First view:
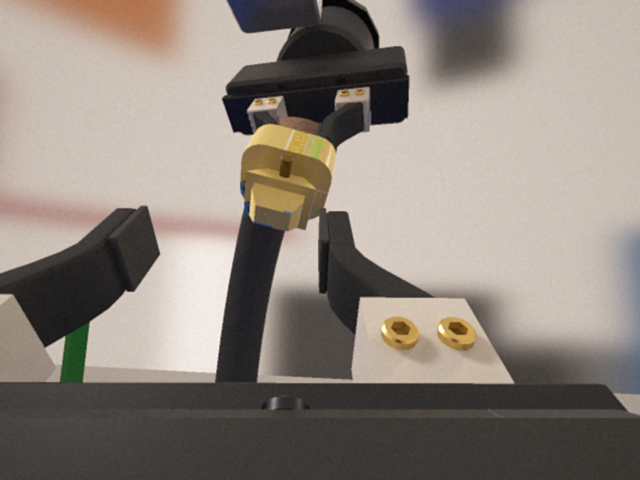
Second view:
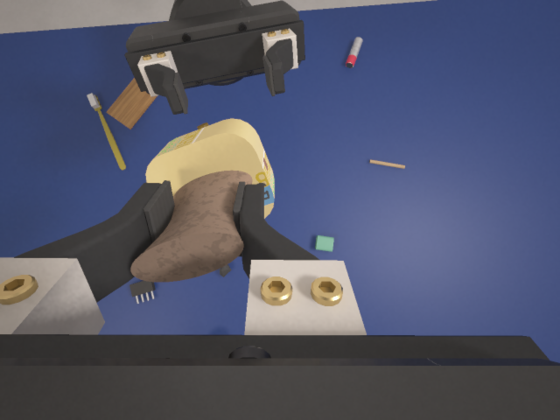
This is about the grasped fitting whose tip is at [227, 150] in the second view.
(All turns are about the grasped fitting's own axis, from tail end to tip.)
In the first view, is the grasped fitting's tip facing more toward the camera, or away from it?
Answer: Toward
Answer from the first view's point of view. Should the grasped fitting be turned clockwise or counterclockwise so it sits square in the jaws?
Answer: Counterclockwise
